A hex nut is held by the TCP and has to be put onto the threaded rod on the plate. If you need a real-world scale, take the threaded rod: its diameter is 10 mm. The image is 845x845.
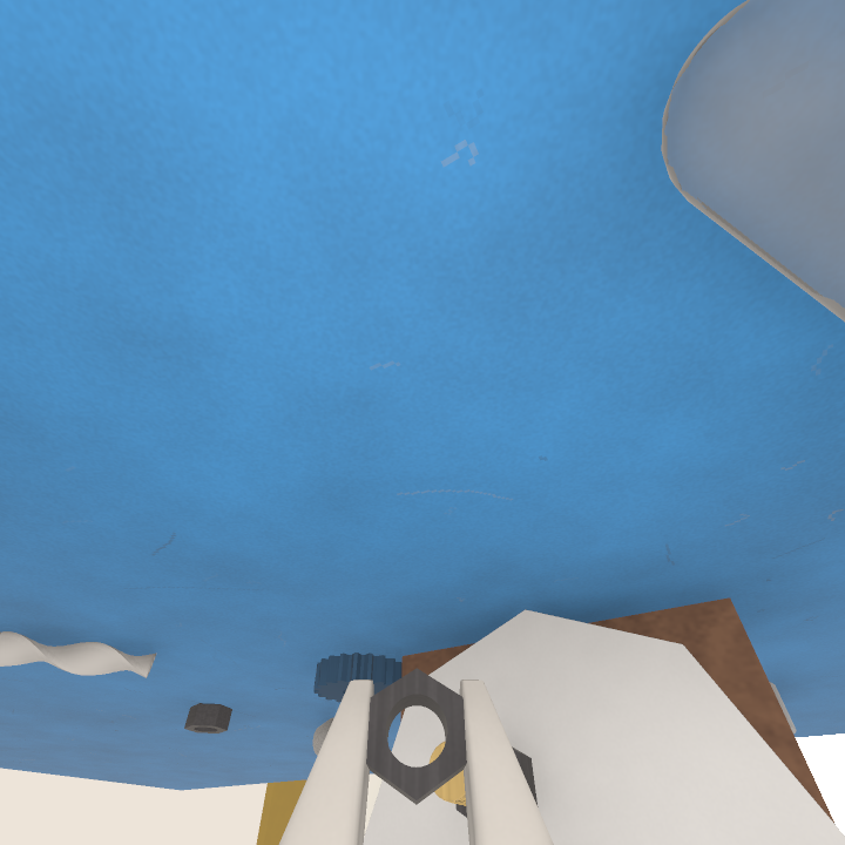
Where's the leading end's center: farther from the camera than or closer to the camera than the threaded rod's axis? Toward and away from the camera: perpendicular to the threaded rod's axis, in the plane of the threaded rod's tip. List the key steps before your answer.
Leading end at [416, 738], threaded rod at [449, 769]
Gap along the axis ≈ 13.9 mm
Pushed straight on, it lands at [449, 750]
Its miss has a component of 3.2 px farther from the camera
Scale that way ≈ 4.7 px/mm
Offset = 3.2 / 4.7 = 0.7 mm
Final answer: Farther
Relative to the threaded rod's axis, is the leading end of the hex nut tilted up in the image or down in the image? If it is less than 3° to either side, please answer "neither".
Down
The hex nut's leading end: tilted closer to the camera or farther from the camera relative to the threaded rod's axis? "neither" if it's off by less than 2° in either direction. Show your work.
Leading end at [416, 738]
10 mm back along its center line: [416, 727]
If it were straight, that would be at [387, 727]
The difference has a component of 23.9 px closer to the camera
At about 5.23 px/mm, that's 23.9 / 5.23 = 4.6 mm
Its rear end leans asin(4.6 / 10) = 27° that way, so its leading end points farther from the camera
Final answer: Farther
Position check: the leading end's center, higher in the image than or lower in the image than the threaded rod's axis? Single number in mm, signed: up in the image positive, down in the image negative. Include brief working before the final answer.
Leading end at [416, 738], threaded rod at [449, 769]
Gap along the axis ≈ 13.9 mm
Pushed straight on, it lands at [449, 750]
Its miss has a component of 18.3 px up in the image
Scale that way ≈ 6.19 px/mm
Offset = 18.3 / 6.19 = 3.0 mm
Final answer: +3.0
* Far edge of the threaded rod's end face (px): [428, 762]
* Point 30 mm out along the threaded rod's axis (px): [364, 743]
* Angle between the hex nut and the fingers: 67°
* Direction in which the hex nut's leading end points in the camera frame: [-0.01, 0.68, 0.73]
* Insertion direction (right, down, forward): [0.47, 0.61, 0.64]
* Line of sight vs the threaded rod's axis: 26°
